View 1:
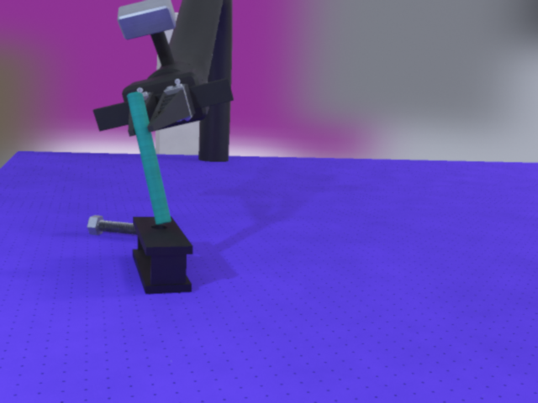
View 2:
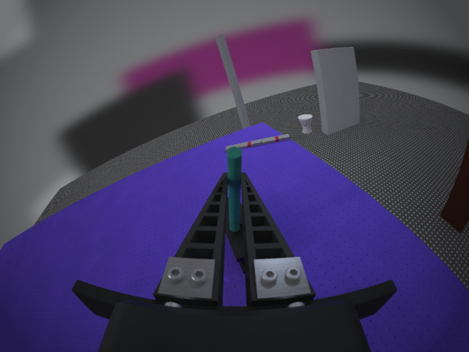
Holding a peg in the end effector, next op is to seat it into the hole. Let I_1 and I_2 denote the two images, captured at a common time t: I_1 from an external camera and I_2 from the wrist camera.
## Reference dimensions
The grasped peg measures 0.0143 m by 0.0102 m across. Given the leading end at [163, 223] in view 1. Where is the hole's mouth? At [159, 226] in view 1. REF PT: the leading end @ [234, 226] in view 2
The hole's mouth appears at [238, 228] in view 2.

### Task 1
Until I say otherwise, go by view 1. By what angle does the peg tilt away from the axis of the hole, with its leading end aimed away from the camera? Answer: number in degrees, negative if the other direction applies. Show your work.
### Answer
If it were straight, the peg would be seen about 78° from end-on
It's seen about 90° from end-on
Its top leans 90 - 78 = 12° away from the camera, so its leading end points towards the camera
Final answer: -12

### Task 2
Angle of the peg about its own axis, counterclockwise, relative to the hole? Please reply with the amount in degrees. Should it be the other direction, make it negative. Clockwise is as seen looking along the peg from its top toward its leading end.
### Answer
-19

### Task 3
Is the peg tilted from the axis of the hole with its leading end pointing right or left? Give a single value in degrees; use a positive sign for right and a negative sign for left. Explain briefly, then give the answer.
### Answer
Leading end at [163, 223]
50 mm back along its center line: [148, 155]
If it were straight, that would be at [165, 153]
The difference has a component of 17.2 px left
At about 1.44 px/mm, that's 17.2 / 1.44 = 11.9 mm
Its top leans asin(11.9 / 50) = 14° that way, so its leading end points right
Final answer: 14

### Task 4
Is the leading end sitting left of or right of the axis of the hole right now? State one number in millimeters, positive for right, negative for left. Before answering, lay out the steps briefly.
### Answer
Leading end at [163, 223], hole at [159, 226]
Gap along the axis ≈ 2.9 mm
Pushed straight in, it lands at [163, 227]
Its miss has a component of 4.8 px right
Scale that way ≈ 1.42 px/mm
Offset = 4.8 / 1.42 = 3.4 mm
Final answer: 3.4
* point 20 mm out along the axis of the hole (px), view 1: [159, 199]
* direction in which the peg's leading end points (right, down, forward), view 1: [0.22, 0.98, 0.01]
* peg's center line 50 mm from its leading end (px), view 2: [234, 194]
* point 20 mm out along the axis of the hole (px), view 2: [233, 215]
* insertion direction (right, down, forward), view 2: [0.27, 0.80, 0.53]
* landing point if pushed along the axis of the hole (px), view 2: [235, 228]
